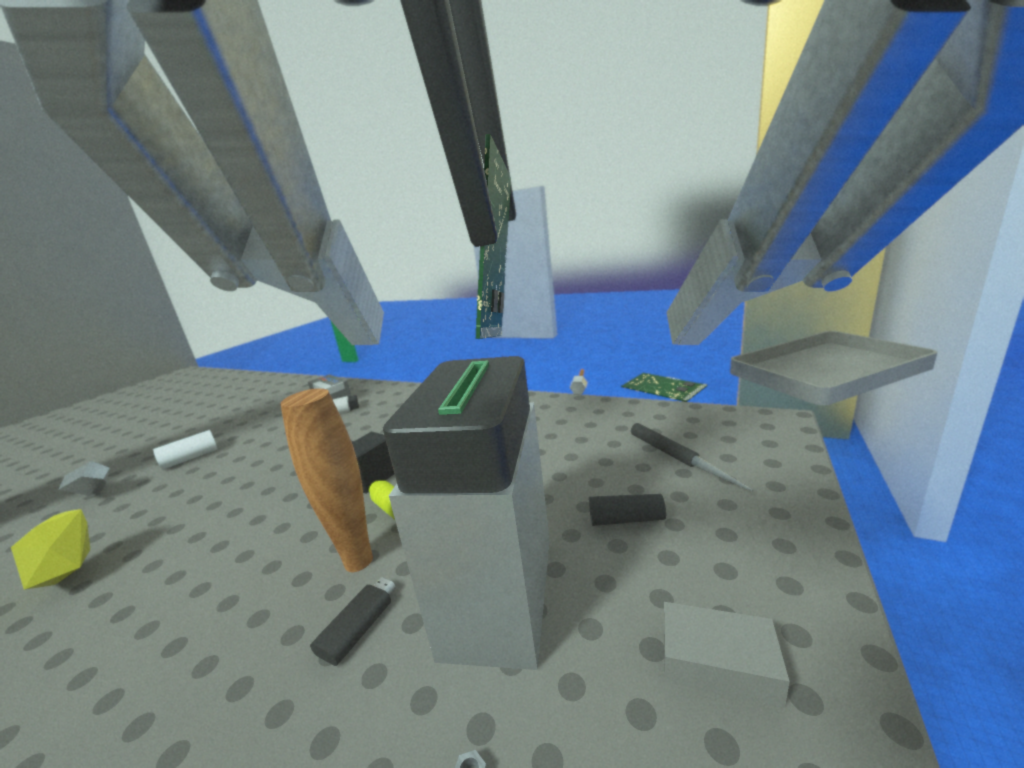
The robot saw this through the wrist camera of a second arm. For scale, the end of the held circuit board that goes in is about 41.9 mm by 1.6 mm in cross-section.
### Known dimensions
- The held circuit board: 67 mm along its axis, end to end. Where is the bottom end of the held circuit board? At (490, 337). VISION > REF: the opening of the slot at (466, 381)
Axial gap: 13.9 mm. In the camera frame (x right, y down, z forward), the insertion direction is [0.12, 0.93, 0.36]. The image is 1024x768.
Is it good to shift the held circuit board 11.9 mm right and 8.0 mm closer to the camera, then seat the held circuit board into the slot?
Not yet. That move goes the wrong way. Tilt the held circuit board's top 12° left and 12° closer to the camera, pivoting on its lower end. Move the held circuit board 11.9 mm left and 8.0 mm closer to the camera. Then push it straight in.
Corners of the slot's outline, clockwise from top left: (474, 362), (482, 362), (455, 405), (445, 405)
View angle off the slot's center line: 70°
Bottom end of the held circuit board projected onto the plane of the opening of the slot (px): (494, 369)
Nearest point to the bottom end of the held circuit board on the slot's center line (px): (460, 347)
